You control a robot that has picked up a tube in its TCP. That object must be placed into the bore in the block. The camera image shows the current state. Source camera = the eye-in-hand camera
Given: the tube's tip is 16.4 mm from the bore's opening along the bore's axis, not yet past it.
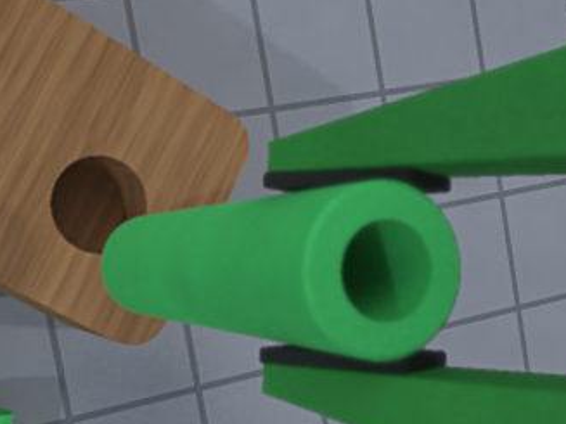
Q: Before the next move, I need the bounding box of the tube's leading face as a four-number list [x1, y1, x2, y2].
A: [101, 215, 197, 314]
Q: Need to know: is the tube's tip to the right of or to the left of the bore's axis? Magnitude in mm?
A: right, 7 mm
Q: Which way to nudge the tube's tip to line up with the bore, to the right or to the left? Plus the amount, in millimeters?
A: left, 7 mm
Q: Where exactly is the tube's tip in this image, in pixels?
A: (150,265)
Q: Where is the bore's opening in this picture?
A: (99,204)
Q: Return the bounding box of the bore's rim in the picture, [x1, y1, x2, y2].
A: [50, 155, 147, 253]
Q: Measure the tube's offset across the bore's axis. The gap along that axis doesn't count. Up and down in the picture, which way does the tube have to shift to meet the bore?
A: Up
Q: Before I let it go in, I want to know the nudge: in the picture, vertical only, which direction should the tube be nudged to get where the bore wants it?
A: Up
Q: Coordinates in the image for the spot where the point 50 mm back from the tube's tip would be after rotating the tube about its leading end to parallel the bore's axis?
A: (233,267)
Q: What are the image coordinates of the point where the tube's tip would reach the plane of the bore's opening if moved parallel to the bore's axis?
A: (130,264)
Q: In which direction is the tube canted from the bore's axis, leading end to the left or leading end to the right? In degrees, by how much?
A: 0°
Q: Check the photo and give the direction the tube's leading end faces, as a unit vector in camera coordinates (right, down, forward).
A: [-0.36, -0.03, 0.93]
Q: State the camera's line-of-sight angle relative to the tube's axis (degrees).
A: 16°
